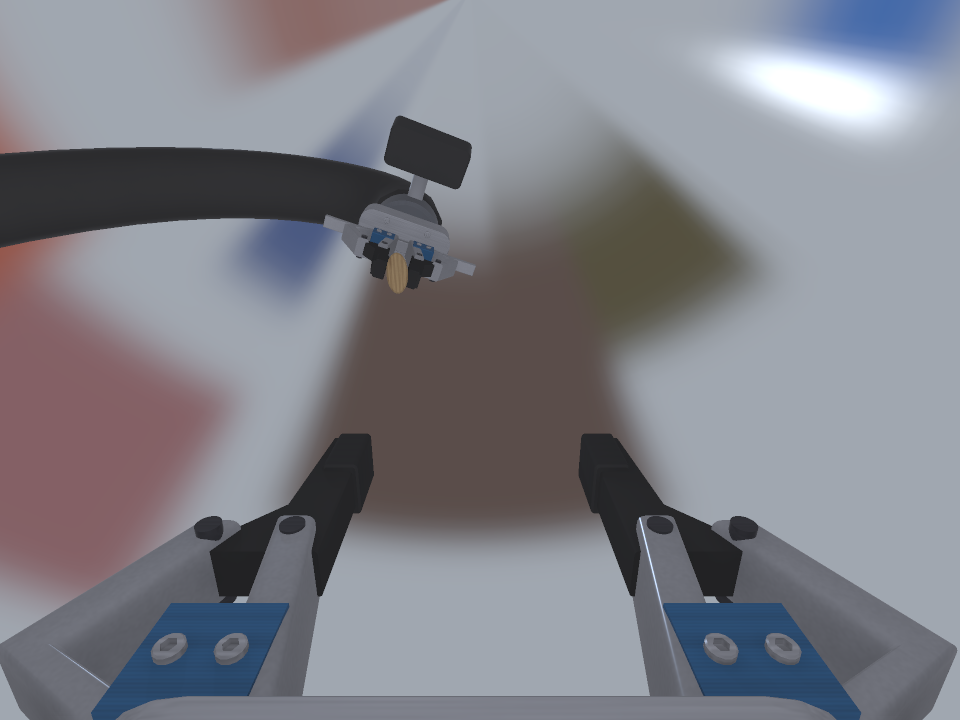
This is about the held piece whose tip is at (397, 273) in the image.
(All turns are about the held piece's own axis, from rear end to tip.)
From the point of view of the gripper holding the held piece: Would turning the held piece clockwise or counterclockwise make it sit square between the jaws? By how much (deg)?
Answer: 19° counterclockwise
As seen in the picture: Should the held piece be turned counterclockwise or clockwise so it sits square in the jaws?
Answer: Clockwise
